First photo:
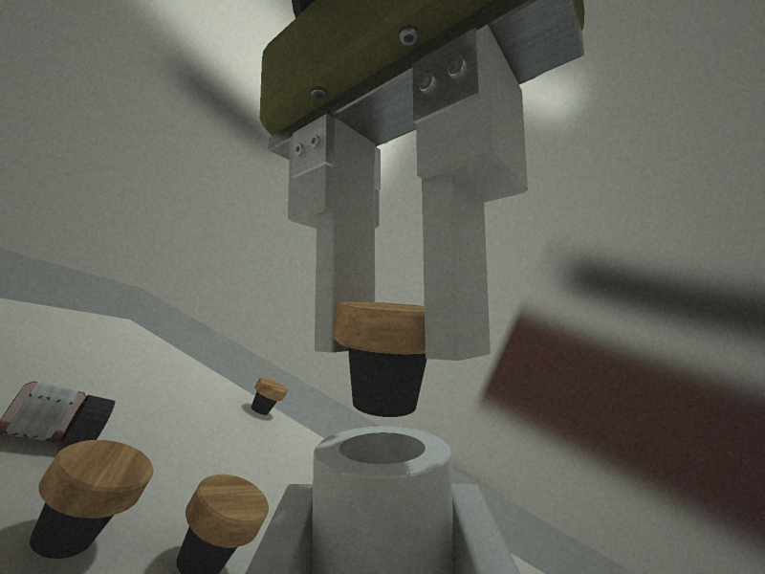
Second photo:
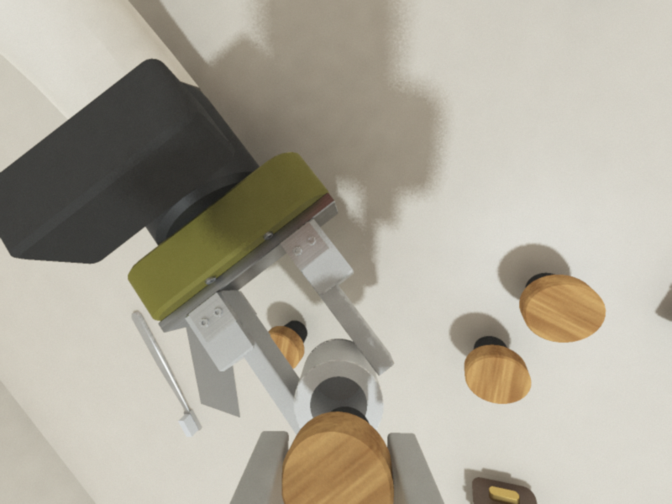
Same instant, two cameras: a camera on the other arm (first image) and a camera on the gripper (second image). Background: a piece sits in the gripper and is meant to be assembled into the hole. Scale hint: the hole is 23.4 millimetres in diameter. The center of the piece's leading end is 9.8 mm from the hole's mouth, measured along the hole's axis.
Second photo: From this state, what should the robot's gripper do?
Swing the piece's rear end 8 deg right and 3 deg away from the camera, pivoting on its leading end. Move the piece 3 mm left and 5 mm toward the camera. Then slide it straight in.
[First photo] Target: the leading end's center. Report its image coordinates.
(384, 404)
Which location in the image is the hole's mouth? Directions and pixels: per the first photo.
(382, 446)
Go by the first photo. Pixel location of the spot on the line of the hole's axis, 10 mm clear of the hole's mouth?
(382, 408)
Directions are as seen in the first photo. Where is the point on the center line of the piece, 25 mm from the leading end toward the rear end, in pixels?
(390, 319)
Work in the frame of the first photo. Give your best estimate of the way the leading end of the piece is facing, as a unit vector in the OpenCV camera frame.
[-0.07, 1.00, 0.02]
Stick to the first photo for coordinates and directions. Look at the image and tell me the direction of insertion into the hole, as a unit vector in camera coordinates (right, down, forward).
[0.01, 0.99, -0.11]
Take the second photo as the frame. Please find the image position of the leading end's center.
(346, 432)
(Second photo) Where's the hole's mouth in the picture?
(338, 405)
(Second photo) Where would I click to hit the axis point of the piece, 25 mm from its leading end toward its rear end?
(337, 478)
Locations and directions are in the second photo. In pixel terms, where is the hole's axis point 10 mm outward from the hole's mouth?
(338, 418)
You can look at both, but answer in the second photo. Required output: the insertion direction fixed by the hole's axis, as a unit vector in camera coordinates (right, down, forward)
[0.01, 0.02, 1.00]
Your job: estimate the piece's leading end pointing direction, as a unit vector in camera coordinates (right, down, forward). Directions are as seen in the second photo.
[0.15, 0.07, 0.99]
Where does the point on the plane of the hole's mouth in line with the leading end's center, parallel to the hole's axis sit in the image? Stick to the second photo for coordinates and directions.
(346, 417)
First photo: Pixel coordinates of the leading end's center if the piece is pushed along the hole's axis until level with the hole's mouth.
(384, 439)
